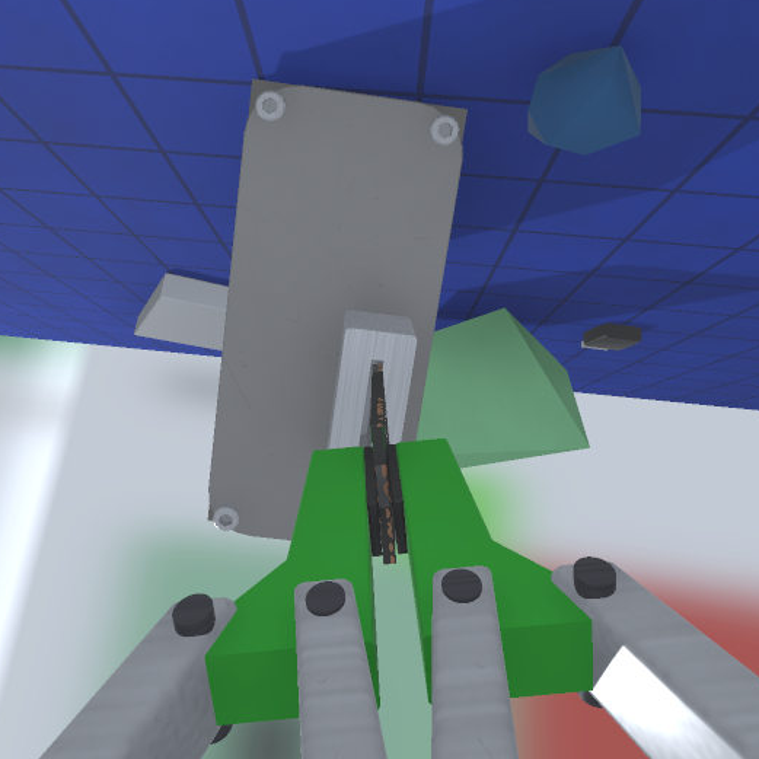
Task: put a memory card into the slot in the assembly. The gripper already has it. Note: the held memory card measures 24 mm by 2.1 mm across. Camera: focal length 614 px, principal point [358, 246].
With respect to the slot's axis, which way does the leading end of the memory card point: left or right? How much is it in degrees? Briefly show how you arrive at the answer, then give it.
Leading end at [382, 418]
30 mm back along its center line: [383, 489]
If it were straight, that would be at [393, 501]
The difference has a component of 8.6 px left
At about 6.03 px/mm, that's 8.6 / 6.03 = 1.4 mm
Its back end leans asin(1.4 / 30) = 3° that way, so its leading end points right
=> right, 3°
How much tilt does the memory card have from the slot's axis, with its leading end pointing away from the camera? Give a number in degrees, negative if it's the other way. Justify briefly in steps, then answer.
Leading end at [382, 418]
30 mm back along its center line: [383, 489]
If it were straight, that would be at [393, 501]
The difference has a component of 12.6 px towards the camera
At about 5.45 px/mm, that's 12.6 / 5.45 = 2.3 mm
Its back end leans asin(2.3 / 30) = 4° that way, so its leading end points away from the camera
=> 4
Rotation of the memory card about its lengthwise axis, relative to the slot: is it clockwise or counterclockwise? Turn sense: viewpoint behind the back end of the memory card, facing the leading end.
counterclockwise
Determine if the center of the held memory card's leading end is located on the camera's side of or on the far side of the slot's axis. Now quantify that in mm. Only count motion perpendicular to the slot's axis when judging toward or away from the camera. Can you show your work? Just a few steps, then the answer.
Leading end at [382, 418], slot at [370, 411]
Gap along the axis ≈ 6.8 mm
Pushed straight in, it lands at [380, 404]
Its miss has a component of 6.3 px towards the camera
Scale that way ≈ 4.14 px/mm
Offset = 6.3 / 4.14 = 1.5 mm
=> camera's side, 1.5 mm
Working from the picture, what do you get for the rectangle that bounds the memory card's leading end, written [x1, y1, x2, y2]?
[372, 363, 392, 471]
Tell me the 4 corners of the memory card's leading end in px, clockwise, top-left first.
[372, 364], [382, 363], [392, 470], [382, 471]
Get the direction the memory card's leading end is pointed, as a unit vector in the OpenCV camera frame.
[0.03, -0.12, 0.99]
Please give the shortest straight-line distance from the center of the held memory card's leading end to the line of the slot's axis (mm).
2.9 mm
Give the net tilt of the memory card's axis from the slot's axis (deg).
5°
